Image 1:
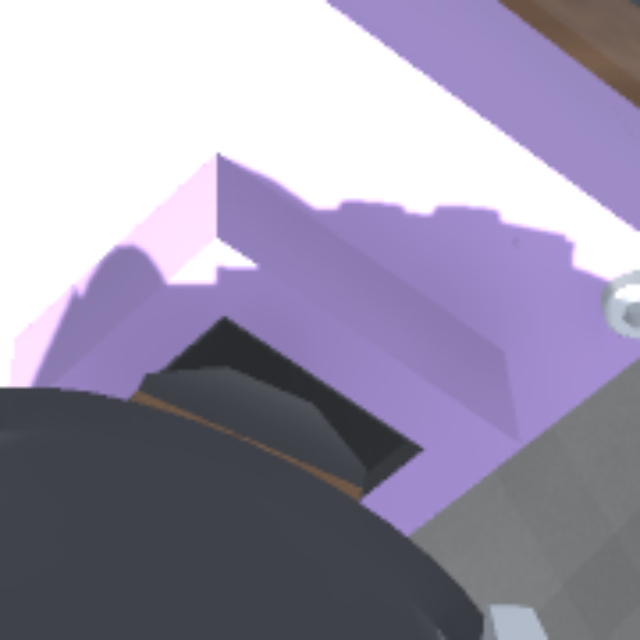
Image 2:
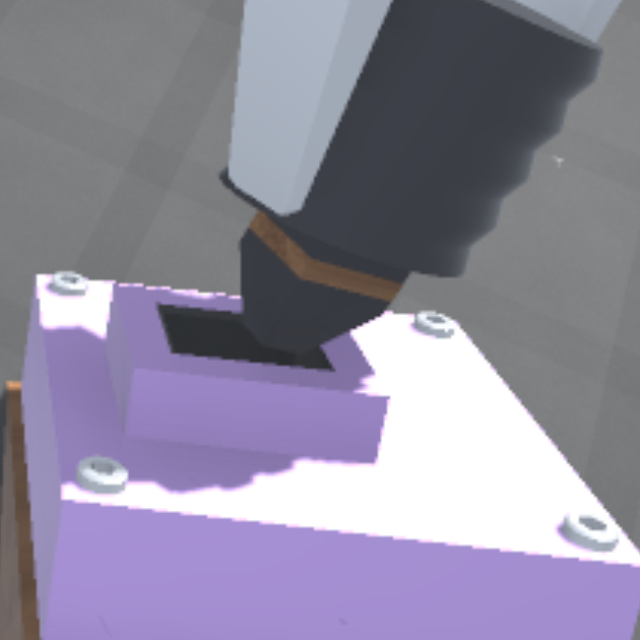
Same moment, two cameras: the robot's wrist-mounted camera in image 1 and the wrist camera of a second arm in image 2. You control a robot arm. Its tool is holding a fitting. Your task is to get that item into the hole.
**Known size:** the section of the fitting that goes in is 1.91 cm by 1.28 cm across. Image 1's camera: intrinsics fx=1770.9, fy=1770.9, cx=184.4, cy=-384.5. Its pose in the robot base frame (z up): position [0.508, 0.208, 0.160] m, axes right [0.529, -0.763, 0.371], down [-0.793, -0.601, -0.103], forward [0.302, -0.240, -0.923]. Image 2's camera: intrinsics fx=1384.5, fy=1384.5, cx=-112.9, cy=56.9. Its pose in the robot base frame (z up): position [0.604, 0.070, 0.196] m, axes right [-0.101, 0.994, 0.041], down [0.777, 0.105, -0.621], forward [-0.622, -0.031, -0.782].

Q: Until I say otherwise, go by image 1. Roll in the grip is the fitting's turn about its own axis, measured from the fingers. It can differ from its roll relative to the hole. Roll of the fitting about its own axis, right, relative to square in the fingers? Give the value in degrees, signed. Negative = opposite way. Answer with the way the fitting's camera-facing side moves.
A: 13.9
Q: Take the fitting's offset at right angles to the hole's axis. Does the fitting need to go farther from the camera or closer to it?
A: Farther from the camera, by 5.2 mm.
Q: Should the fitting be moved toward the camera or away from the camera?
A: away from the camera
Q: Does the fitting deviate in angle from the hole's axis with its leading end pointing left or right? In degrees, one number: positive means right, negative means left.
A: 12.9
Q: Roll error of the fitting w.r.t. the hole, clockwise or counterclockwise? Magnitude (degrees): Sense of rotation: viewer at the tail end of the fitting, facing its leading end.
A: counterclockwise, 25.9 degrees
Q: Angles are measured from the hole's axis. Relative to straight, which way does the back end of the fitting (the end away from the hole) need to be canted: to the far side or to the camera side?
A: Far side
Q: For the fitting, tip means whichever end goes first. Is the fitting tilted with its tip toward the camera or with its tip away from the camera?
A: It's tilted 16.1° with its tip away from the camera.
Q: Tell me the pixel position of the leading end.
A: (261, 411)
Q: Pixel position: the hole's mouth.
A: (260, 437)
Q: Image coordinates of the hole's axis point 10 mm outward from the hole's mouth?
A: (262, 535)
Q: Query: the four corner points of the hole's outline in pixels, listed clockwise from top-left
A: (112, 425), (225, 327), (408, 449), (293, 541)
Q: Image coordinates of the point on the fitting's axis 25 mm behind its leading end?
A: (189, 600)
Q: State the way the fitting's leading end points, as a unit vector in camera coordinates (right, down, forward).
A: [0.25, -0.13, 0.96]
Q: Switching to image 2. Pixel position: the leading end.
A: (271, 338)
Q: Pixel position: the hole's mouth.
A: (241, 336)
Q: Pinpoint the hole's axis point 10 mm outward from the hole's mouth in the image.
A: (252, 274)
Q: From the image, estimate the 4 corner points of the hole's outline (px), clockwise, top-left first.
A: (162, 306), (301, 321), (326, 367), (177, 351)
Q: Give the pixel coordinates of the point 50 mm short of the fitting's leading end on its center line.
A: (457, 49)
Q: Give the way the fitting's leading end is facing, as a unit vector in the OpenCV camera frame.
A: [-0.43, 0.85, 0.29]
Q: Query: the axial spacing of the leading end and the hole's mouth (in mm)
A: 1.8 mm
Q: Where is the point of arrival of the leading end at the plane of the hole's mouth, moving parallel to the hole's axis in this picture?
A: (269, 350)
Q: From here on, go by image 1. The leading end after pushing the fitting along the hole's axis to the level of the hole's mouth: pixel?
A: (260, 394)
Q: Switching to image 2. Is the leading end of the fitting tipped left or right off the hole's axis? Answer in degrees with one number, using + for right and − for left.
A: -20.4
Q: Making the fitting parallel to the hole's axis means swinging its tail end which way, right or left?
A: left
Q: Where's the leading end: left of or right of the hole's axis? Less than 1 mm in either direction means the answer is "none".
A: right
